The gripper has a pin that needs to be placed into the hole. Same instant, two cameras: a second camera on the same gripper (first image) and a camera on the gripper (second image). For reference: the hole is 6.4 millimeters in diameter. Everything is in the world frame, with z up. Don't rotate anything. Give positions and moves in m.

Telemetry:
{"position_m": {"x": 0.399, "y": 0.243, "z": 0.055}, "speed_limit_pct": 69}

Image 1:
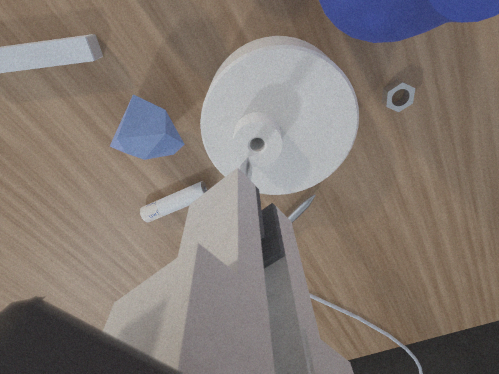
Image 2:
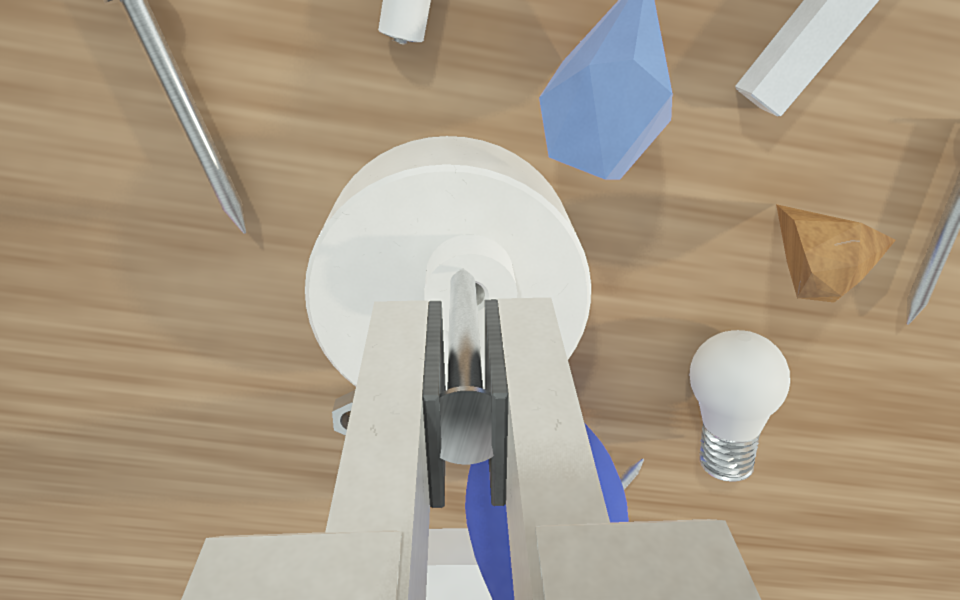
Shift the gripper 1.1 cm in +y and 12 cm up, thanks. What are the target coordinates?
{"x": 0.399, "y": 0.254, "z": 0.175}
